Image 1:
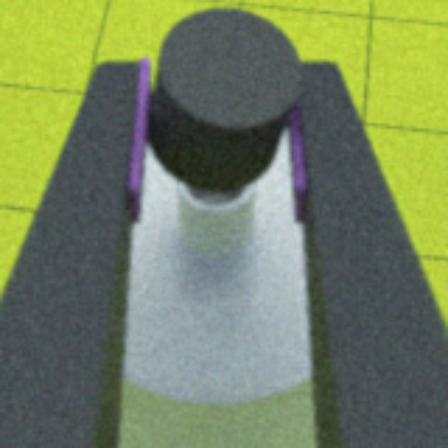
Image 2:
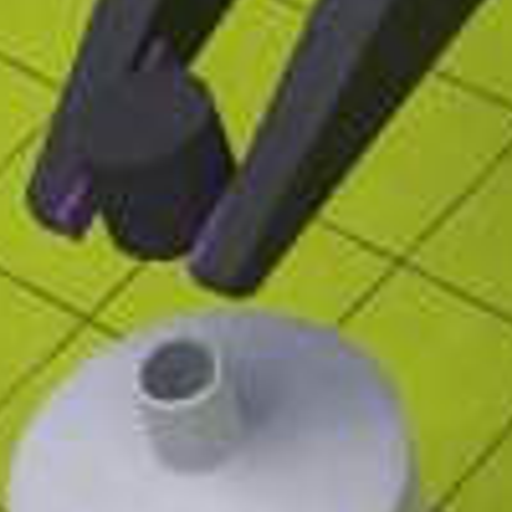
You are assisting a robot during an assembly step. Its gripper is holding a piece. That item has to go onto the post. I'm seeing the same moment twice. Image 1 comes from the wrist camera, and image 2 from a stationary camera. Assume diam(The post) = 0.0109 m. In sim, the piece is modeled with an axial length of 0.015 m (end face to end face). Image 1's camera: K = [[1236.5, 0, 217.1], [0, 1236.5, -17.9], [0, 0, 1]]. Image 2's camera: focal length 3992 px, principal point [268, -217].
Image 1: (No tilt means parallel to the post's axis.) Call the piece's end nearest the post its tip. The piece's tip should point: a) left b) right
b

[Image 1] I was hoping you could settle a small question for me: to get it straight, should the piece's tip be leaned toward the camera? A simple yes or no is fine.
Yes

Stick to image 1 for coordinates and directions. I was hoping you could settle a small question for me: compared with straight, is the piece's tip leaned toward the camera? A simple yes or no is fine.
No

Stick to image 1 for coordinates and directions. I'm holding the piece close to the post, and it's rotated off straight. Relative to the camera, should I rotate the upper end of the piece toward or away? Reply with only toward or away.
away

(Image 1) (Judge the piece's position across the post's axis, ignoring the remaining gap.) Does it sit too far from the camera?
No.

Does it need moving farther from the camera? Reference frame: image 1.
Yes.
